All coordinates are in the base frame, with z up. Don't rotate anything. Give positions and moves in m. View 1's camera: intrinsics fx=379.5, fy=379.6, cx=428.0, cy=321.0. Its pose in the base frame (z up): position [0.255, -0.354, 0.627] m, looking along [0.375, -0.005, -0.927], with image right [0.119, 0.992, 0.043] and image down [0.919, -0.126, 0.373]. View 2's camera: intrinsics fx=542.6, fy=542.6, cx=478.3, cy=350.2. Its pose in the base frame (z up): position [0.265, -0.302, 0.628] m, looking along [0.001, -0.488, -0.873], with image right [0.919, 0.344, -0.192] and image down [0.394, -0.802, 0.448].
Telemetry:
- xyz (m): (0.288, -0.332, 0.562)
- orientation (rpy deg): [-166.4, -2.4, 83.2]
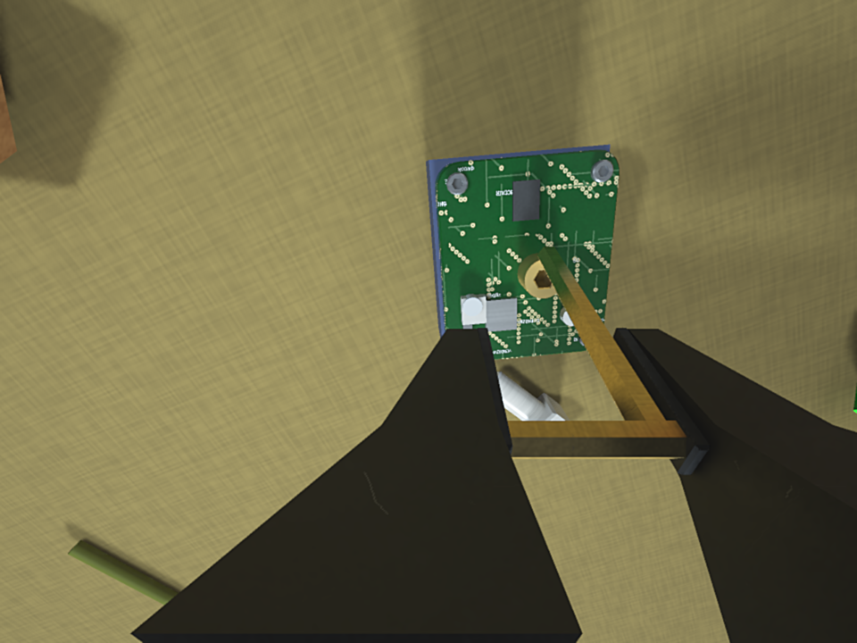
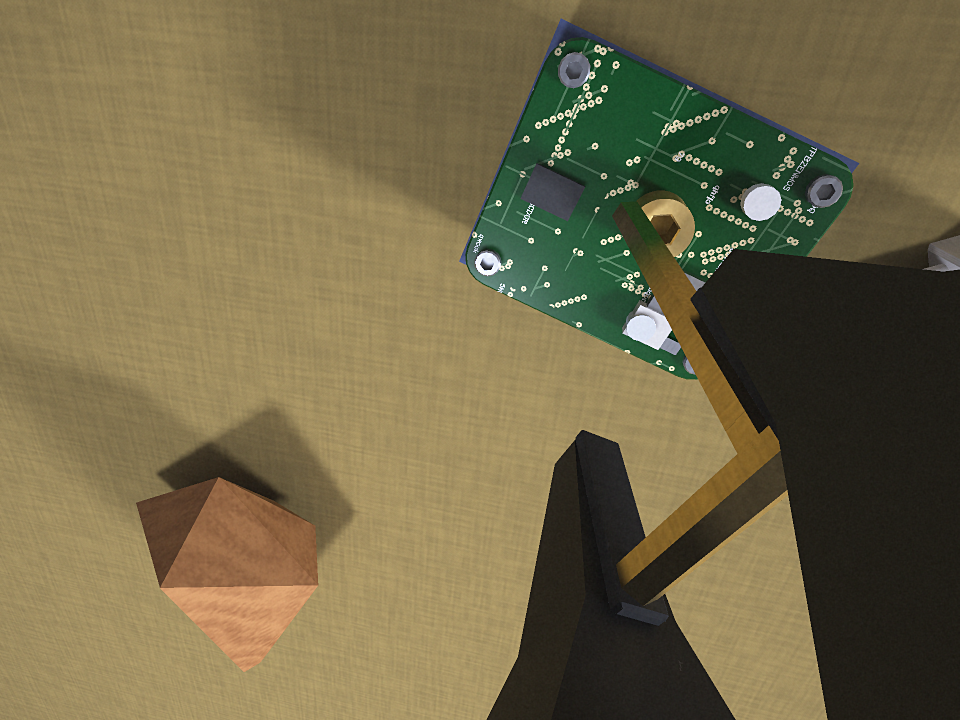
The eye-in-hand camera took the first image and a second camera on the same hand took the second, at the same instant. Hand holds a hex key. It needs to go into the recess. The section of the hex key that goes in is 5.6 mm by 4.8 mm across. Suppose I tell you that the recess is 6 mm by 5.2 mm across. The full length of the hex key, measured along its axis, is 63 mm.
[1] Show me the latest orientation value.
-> [-166.4, -2.4, 83.2]

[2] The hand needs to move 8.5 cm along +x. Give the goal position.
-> (0.373, -0.332, 0.562)
